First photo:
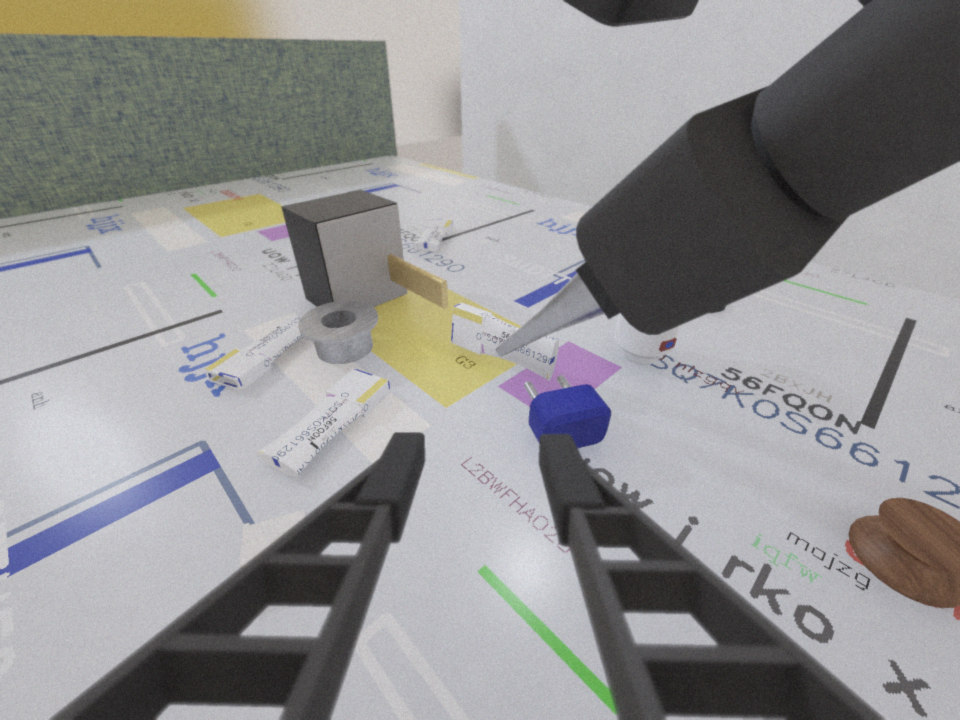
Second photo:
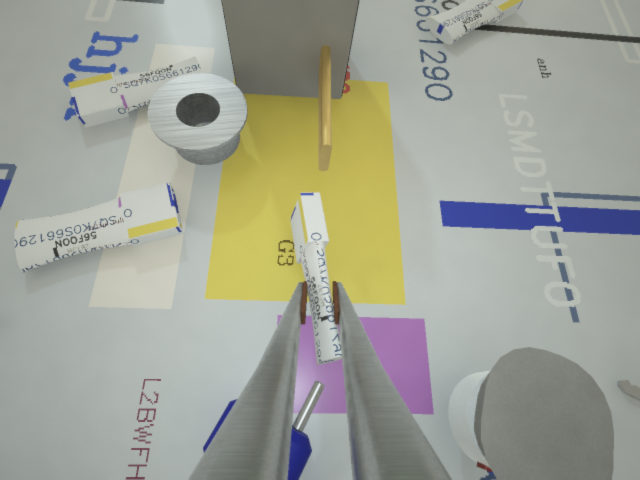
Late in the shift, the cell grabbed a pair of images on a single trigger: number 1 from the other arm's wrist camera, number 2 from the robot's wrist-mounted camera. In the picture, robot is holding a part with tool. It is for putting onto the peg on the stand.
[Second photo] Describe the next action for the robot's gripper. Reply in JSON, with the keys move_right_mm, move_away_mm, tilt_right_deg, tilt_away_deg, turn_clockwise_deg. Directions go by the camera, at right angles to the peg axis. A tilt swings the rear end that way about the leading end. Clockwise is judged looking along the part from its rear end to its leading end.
{"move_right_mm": 9.4, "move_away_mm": -8.1, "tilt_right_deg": -9, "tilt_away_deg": 0, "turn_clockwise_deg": -10}
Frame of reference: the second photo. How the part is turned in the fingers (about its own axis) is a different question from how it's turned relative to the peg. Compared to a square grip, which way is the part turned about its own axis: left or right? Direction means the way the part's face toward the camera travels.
Right
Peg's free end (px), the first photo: (444, 294)
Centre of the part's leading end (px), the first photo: (456, 322)
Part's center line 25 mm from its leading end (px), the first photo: (488, 335)
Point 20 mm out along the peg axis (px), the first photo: (465, 305)
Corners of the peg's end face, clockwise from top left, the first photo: (441, 281), (447, 279), (448, 307), (442, 309)
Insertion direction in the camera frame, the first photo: [-0.70, -0.42, 0.57]
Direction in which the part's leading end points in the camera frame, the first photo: [-0.81, -0.34, 0.48]
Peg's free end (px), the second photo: (324, 158)
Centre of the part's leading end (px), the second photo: (304, 206)
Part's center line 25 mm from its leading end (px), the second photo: (312, 256)
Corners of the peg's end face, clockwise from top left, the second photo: (321, 144), (332, 145), (327, 171), (318, 170)
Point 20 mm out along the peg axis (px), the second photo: (325, 196)
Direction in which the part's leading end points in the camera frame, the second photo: [-0.16, -0.91, 0.37]
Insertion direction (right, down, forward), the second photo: [0.00, -0.92, 0.38]
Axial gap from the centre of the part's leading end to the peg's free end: 20.5 mm
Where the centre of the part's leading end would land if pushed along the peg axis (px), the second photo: (304, 168)
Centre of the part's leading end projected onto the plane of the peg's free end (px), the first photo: (435, 311)
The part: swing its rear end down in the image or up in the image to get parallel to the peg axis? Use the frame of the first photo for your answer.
Down
